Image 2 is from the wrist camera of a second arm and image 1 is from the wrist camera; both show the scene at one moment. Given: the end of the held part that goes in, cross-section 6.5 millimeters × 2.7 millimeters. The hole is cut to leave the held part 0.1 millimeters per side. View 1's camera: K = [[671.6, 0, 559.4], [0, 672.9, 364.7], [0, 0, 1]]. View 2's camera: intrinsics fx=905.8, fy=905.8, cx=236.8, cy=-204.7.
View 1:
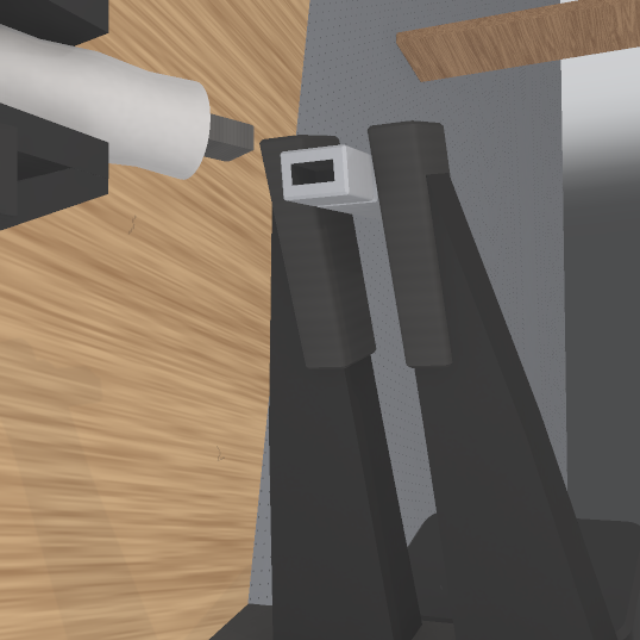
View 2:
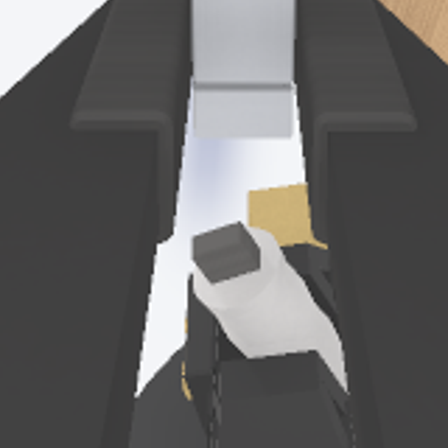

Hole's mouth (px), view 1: (312, 172)
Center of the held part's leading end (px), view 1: (241, 144)
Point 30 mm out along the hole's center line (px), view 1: (114, 116)
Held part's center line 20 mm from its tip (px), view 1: (13, 87)
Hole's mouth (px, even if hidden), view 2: (243, 119)
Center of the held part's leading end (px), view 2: (215, 238)
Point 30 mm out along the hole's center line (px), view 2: (242, 317)
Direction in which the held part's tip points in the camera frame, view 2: [-0.42, -0.81, -0.41]
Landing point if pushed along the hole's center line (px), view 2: (214, 120)
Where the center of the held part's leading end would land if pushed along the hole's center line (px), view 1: (332, 171)

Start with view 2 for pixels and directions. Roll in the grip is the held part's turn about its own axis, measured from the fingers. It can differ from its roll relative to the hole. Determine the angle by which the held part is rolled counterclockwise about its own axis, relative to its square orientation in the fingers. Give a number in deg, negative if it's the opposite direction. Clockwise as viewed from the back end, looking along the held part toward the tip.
0

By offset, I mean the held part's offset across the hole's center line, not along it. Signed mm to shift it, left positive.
-3.2 mm

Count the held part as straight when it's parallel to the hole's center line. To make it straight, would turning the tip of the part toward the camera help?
No

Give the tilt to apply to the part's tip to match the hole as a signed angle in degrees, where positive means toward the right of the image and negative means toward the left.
+25°

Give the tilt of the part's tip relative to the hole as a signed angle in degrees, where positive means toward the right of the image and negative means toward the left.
-25°
